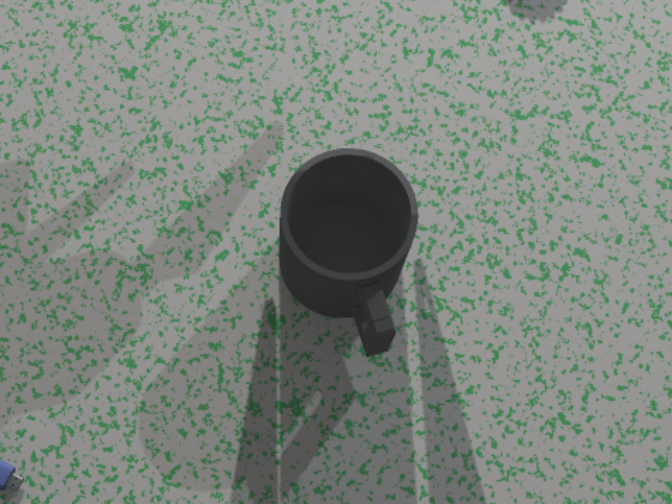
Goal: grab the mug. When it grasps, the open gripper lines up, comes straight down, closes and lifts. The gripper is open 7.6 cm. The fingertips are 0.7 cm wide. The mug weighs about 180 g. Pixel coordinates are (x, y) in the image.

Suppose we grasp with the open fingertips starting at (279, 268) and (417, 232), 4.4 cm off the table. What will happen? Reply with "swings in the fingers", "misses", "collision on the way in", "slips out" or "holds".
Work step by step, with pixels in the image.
Way in: clear.
The fingers overlap it by 3.9 cm from their tips.
Width at the pads: 6.8 cm
Once gripped, the pads press on it head-on.
Weight: about 180 g
Center of mass: (347, 250), 0.2 cm horizontally from the middle of where it's gripped
The pads can hold that.
Answer: holds
